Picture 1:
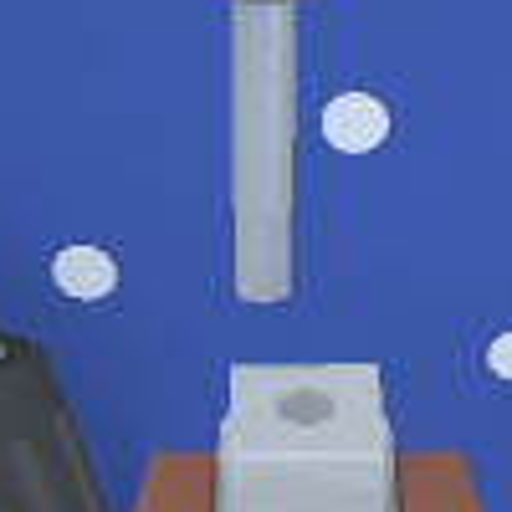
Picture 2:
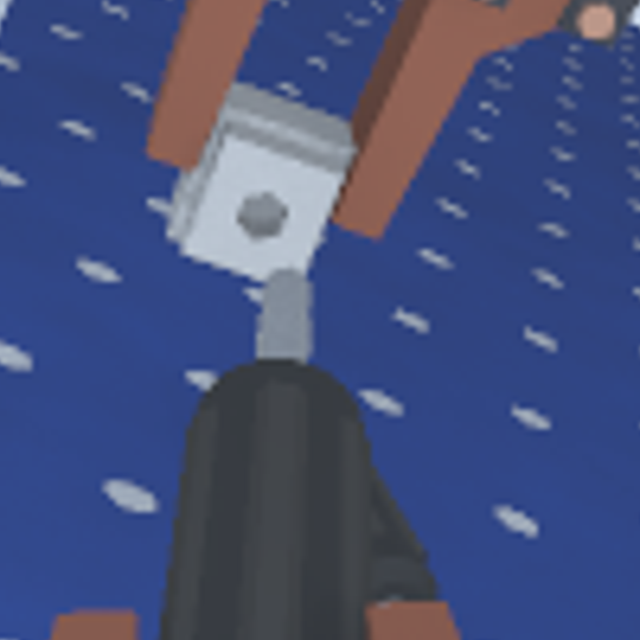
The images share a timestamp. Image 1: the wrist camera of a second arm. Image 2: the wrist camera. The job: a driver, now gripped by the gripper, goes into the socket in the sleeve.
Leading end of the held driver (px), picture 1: (261, 293)
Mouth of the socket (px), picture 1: (305, 407)
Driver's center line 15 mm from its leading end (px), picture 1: (262, 156)
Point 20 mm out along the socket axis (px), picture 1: (304, 241)
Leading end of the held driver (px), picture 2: (286, 286)
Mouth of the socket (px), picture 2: (262, 216)
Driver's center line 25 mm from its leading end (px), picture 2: (280, 385)
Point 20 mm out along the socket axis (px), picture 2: (265, 270)
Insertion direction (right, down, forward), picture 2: [-0.03, -0.21, 0.98]
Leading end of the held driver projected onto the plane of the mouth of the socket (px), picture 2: (283, 254)
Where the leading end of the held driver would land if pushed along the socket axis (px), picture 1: (263, 386)
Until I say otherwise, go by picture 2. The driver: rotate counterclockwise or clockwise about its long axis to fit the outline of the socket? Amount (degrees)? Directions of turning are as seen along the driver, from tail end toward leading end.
Can't tell exactly from this view: somewhere between 21.0° clockwise and 10.0° counterclockwise. I'd look again from closer, or from another side.
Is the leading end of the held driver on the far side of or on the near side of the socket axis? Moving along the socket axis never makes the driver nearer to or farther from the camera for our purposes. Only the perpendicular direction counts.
Far side
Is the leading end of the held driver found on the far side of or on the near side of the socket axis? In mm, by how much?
5.4 mm to the far side
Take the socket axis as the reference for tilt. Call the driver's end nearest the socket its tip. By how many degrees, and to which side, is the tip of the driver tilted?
3.8° to the right
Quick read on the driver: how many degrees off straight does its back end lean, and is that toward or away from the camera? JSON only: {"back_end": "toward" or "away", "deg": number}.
{"back_end": "away", "deg": 5.6}
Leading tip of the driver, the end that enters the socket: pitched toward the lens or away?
Toward the lens
